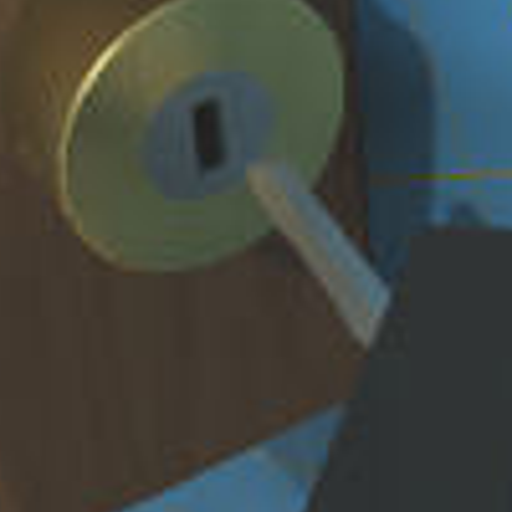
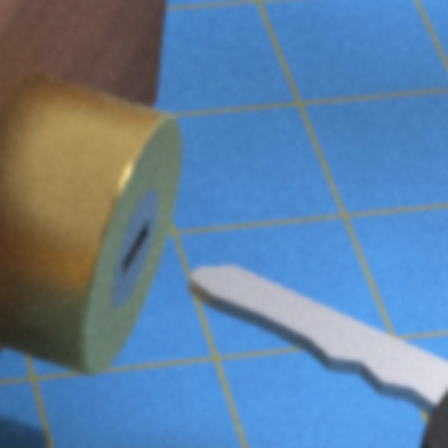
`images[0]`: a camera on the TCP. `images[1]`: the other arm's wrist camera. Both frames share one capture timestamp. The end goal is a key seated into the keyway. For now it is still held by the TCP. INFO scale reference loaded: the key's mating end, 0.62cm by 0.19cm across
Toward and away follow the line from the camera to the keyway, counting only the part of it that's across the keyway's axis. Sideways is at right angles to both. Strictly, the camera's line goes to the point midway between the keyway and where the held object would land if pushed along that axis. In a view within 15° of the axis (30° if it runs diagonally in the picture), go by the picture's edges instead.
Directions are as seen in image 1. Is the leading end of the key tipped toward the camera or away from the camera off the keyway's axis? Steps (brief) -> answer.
If it were straight, the key would be seen about 43° from end-on
It's seen about 51° from end-on
Its rear end leans 51 - 43 = 8° away from the camera, so its leading end points toward the camera
=> toward
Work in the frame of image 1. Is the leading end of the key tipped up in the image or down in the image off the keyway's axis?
up
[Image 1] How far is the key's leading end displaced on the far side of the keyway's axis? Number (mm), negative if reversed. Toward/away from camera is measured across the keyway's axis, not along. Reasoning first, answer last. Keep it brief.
Image 1: leading end at (259, 169), keyway at (208, 135)
Image 2: leading end at (192, 278), keyway at (134, 248)
Let g be the gap along the axis, d the offset away from image 1's camera, and s the offset downward in image 1
s ≈ -1.2 mm
In image 1 it looks 4.7 mm out along the axis: 0.66 g + 0.75 d = 4.7
In image 2 it looks 6.3 mm out along the axis: 0.97 g - 0.07 d - 0.21 s = 6.3
Solving: g = 6.3 mm, d = 0.7 mm
=> 0.7
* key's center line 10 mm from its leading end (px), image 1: (321, 251)
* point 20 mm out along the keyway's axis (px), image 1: (328, 268)
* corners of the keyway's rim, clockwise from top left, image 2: (148, 217), (146, 236), (121, 279), (123, 260)
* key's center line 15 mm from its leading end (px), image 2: (328, 340)
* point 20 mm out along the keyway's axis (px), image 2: (328, 310)
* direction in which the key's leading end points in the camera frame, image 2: [-0.85, -0.44, 0.28]
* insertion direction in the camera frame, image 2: [-0.93, -0.33, 0.19]
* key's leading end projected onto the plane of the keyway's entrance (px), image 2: (133, 259)
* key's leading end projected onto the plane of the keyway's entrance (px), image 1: (224, 130)
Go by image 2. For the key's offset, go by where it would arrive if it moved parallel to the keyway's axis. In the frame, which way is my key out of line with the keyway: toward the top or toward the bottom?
bottom
